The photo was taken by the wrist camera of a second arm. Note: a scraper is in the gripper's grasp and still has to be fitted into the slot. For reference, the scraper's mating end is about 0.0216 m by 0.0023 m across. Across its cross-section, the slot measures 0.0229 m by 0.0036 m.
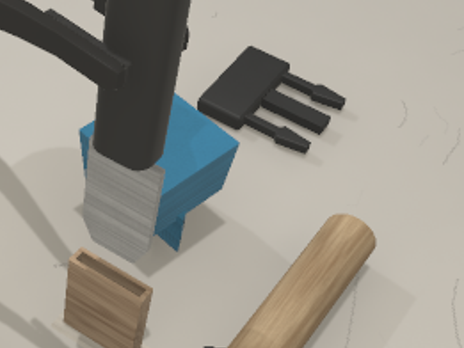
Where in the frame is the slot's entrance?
(110, 274)
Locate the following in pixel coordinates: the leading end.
(113, 251)
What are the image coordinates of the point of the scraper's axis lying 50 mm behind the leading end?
(132, 114)
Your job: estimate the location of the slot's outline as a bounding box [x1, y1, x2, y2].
[75, 251, 146, 297]
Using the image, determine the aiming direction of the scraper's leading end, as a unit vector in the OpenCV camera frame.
[-0.05, 0.63, 0.78]
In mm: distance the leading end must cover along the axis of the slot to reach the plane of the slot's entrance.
10.0 mm
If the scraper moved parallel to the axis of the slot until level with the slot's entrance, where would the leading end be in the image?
(110, 273)
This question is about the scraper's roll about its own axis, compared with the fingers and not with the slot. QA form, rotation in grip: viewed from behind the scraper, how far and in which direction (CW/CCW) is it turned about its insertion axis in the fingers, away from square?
10° CCW
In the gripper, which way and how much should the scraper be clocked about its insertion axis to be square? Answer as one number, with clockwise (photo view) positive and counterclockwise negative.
10°
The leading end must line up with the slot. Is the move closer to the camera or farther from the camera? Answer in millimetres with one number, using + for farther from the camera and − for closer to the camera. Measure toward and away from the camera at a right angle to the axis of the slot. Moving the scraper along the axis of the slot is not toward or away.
-0.2
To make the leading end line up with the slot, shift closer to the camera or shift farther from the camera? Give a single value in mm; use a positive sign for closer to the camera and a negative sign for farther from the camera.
0.2
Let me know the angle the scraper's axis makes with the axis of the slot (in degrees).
0°
